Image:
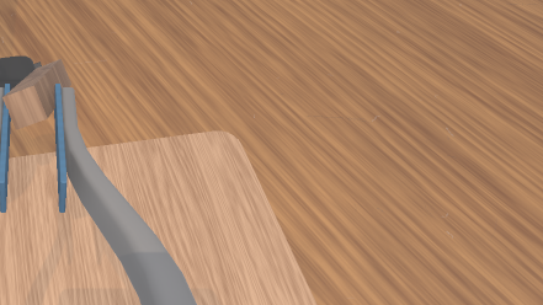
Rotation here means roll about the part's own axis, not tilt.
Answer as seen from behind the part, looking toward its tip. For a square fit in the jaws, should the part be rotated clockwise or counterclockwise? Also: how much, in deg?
clockwise, 23.2°
